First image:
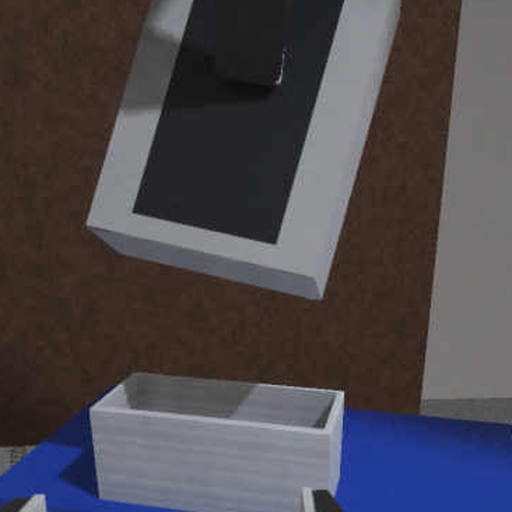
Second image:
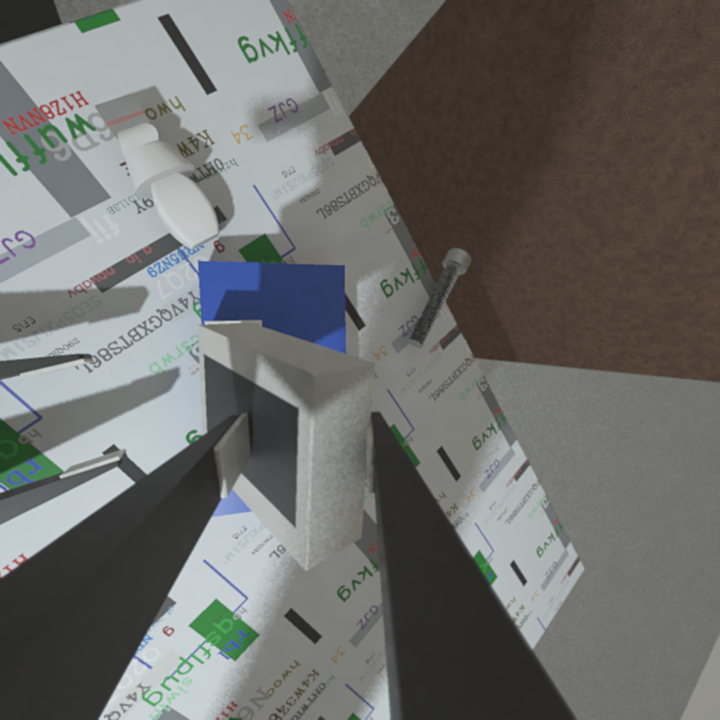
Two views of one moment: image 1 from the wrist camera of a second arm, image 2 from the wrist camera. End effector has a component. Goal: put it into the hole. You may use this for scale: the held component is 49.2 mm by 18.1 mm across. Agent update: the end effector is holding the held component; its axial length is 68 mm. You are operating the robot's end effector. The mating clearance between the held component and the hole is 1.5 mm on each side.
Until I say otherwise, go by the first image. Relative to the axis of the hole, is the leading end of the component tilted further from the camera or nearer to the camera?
nearer
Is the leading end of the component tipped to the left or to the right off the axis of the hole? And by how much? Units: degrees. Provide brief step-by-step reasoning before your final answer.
Leading end at [207, 265]
30 mm back along its center line: [244, 133]
If it were straight, that would be at [202, 112]
The difference has a component of 43.2 px to the right
At about 4.86 px/mm, that's 43.2 / 4.86 = 8.9 mm
Its back end leans asin(8.9 / 30) = 17° that way, so its leading end points to the left
Final answer: left, 17°
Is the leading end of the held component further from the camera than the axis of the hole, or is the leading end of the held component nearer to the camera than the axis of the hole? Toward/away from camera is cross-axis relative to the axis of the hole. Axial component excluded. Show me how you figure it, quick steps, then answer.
Leading end at [207, 265], hole at [221, 399]
Gap along the axis ≈ 31.6 mm
Pushed straight in, it lands at [211, 400]
Its miss has a component of 1.3 px nearer to the camera
Scale that way ≈ 1.66 px/mm
Offset = 1.3 / 1.66 = 0.8 mm
Final answer: nearer
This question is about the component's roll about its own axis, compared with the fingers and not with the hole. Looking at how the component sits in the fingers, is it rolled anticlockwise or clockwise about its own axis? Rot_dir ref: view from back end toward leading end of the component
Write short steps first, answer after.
Across its leading end, its midline runs from [105, 241] to [315, 291]
Square in the fingers, that would run from [100, 237] to [315, 294]
So it's rolled about 7° clockwise
Final answer: clockwise
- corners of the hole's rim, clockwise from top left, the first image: [98, 405], [136, 374], [337, 392], [324, 429]
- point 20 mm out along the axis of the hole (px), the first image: [219, 316]
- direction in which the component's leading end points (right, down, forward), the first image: [-0.27, 0.96, -0.03]
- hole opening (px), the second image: [236, 381]
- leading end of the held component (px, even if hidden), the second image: [225, 389]
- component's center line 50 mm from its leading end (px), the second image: [299, 439]
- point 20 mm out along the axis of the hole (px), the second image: [232, 388]
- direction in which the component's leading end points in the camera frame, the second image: [-0.67, -0.22, 0.71]
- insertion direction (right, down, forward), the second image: [-0.26, -0.09, 0.96]
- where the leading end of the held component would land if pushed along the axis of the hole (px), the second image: [232, 377]
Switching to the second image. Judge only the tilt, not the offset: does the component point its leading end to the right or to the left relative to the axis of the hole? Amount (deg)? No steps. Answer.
left, 28°
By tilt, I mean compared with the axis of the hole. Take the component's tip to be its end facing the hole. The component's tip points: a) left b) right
a
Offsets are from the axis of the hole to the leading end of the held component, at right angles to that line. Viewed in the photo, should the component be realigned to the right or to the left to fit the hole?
Right
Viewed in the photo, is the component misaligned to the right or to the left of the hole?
Left
